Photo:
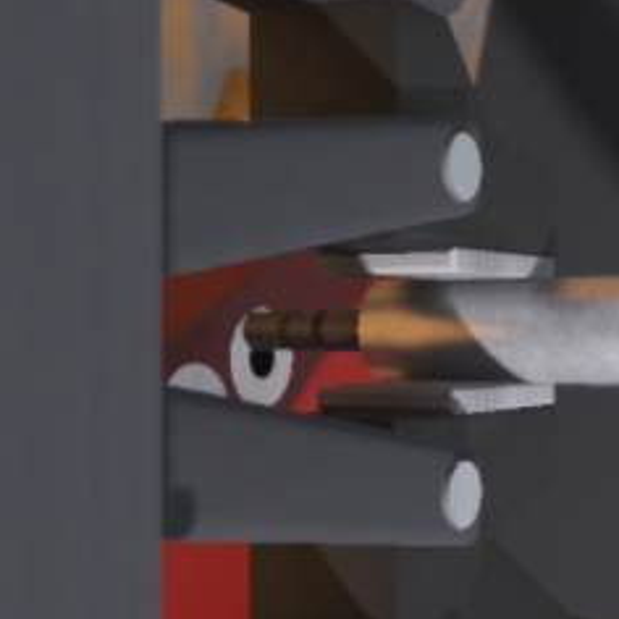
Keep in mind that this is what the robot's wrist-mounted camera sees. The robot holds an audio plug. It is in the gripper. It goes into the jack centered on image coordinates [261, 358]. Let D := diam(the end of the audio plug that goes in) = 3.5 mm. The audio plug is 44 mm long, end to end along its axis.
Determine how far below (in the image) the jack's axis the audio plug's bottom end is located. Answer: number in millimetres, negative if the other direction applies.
-2.5
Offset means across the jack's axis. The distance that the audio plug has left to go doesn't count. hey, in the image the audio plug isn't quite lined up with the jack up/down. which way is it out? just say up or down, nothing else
up
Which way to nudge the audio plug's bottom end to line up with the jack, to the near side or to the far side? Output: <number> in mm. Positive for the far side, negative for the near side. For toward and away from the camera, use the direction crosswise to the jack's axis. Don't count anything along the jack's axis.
5.4
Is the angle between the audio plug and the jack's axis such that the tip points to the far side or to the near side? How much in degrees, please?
0 deg
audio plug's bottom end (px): (250, 330)
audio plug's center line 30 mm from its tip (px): (557, 330)
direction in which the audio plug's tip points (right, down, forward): [-0.91, 0.00, 0.42]
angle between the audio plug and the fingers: 90 deg
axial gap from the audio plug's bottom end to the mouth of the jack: 2.9 mm
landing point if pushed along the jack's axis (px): (224, 330)
